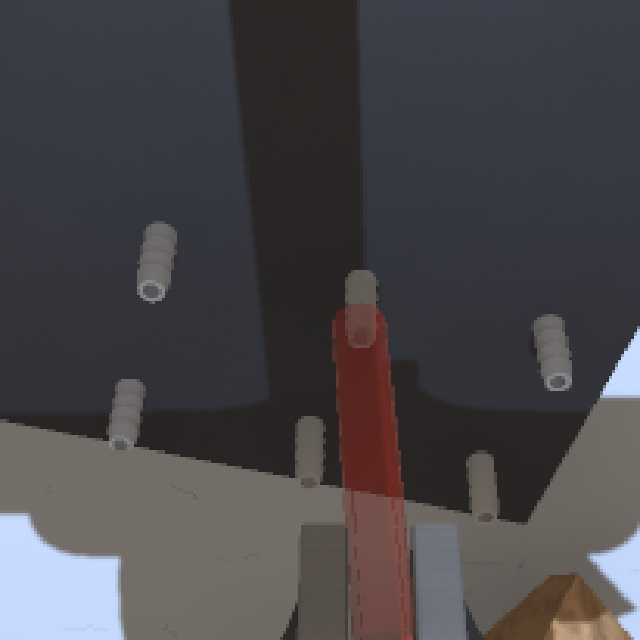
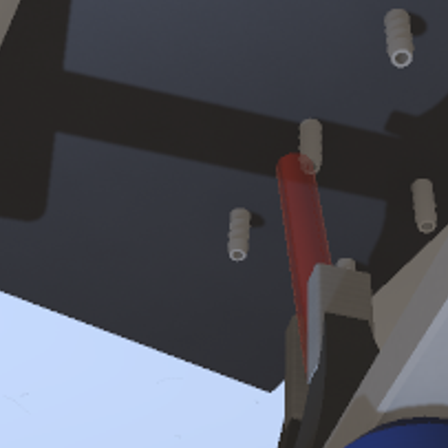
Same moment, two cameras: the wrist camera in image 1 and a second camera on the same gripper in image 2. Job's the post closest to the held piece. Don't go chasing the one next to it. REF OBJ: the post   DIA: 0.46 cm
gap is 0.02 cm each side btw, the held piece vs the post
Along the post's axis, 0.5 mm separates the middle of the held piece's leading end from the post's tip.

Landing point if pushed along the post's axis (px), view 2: [294, 165]
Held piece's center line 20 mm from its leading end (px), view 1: [368, 434]
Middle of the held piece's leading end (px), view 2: [294, 166]

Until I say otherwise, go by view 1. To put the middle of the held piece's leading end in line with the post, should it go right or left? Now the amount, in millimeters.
0.3 mm right
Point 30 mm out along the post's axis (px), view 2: [310, 279]
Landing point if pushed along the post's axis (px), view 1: [358, 319]

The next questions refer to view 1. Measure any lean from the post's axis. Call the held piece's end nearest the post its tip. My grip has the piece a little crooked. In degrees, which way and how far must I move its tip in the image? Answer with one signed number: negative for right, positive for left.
-3°

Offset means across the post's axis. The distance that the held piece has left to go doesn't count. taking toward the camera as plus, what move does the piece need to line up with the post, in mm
-3.2 mm

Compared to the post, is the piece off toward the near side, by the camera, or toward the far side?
Toward the near side, 3.2 mm.
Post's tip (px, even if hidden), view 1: [361, 338]
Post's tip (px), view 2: [310, 167]
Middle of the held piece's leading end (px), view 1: [358, 322]

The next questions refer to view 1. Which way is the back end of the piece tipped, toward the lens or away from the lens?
Away from the lens

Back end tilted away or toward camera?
away
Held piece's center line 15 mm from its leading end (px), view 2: [302, 218]
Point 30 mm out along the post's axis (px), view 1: [363, 495]
